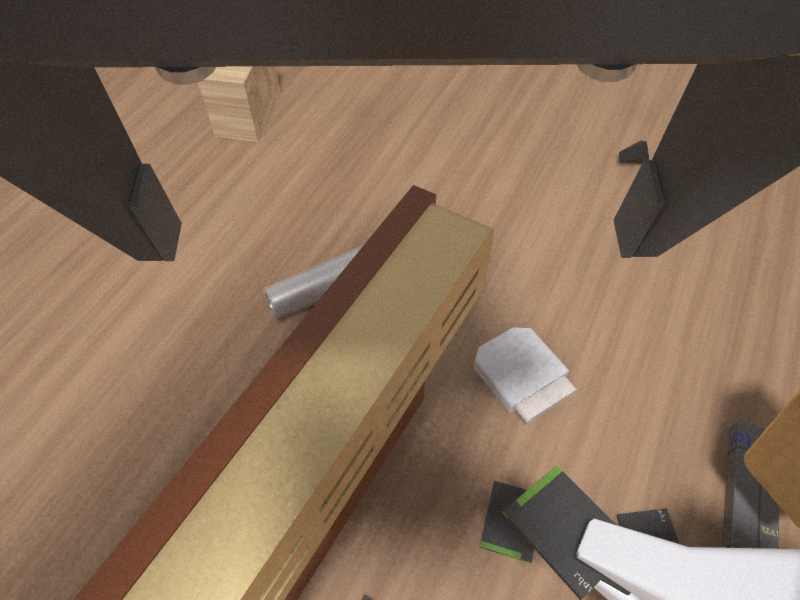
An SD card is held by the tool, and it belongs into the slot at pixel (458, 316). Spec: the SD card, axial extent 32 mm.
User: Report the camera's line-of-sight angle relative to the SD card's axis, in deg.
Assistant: 80
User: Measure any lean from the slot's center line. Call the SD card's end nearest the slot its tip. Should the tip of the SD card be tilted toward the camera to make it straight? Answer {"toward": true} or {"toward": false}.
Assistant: {"toward": true}
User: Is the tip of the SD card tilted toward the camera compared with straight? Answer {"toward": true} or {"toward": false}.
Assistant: {"toward": false}
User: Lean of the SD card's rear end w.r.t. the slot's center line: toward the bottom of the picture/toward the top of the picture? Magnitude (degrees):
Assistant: 17° down
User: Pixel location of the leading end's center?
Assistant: [530, 488]
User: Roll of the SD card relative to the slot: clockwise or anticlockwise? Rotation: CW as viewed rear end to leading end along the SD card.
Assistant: Clockwise
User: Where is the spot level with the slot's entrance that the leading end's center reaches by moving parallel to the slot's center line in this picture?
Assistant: [408, 421]
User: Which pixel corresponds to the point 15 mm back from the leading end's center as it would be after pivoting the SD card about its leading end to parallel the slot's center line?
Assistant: [574, 513]
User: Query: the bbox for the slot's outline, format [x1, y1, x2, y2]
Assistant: [439, 287, 476, 347]
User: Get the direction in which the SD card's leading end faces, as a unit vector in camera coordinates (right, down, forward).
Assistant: [-0.62, -0.61, 0.50]
